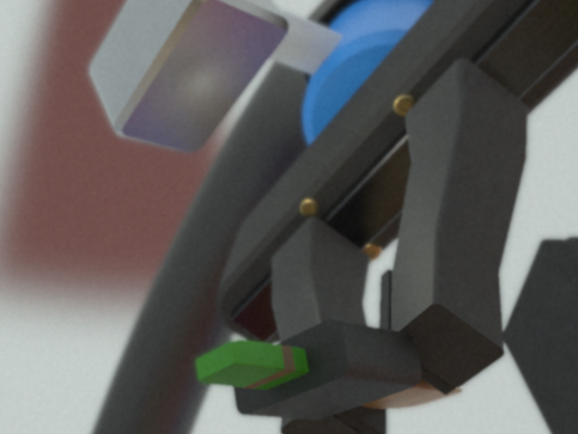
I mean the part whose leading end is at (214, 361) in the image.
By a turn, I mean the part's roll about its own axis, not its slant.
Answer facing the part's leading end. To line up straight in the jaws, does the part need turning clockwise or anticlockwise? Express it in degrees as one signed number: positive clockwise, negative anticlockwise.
-16

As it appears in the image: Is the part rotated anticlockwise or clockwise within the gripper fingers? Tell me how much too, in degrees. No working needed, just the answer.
Clockwise, 16°

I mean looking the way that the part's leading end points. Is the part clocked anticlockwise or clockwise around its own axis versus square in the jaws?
Anticlockwise

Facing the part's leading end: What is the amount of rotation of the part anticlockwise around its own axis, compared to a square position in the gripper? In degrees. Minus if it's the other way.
-16

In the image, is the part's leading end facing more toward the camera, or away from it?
Toward
